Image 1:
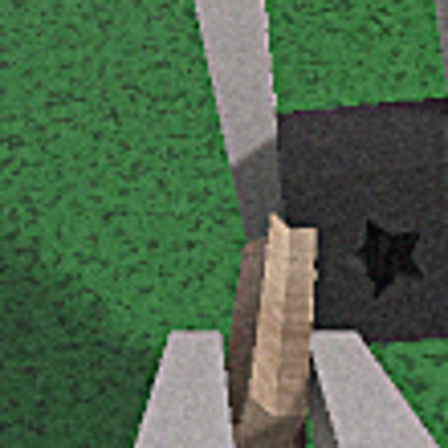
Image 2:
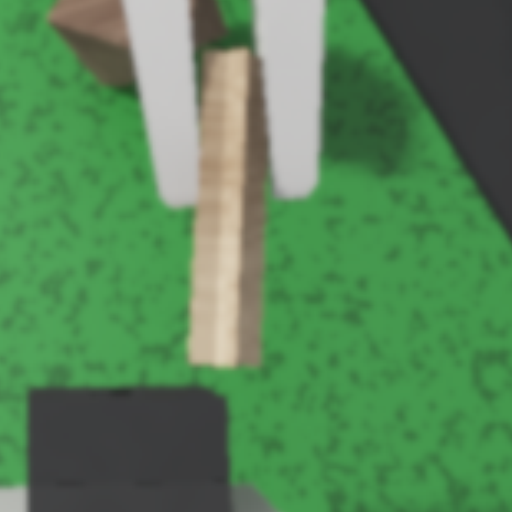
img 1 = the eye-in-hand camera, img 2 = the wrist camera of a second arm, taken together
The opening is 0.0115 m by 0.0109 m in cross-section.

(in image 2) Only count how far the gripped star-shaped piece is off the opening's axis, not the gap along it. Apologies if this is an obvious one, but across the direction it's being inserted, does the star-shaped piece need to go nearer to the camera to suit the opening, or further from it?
further
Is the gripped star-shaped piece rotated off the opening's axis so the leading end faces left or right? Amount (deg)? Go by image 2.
left, 4.2 degrees
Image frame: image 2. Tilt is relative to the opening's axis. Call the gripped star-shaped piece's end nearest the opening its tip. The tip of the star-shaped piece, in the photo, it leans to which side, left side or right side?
left
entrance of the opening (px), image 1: [385, 258]
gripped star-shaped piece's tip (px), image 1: [283, 248]
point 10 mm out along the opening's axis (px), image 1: [394, 295]
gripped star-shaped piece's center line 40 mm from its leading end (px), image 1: [265, 435]
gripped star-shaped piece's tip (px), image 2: [221, 363]
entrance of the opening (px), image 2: [120, 392]
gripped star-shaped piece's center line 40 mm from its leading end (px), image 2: [233, 61]
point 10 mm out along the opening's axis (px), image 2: [118, 316]
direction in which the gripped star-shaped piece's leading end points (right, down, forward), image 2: [-0.06, 0.99, -0.12]
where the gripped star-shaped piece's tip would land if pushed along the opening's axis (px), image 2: [222, 393]
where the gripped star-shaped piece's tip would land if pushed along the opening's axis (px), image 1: [282, 235]
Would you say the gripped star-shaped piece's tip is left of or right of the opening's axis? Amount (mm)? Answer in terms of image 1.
left, 12.7 mm
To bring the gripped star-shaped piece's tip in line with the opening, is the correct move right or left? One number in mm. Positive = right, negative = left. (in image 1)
12.7
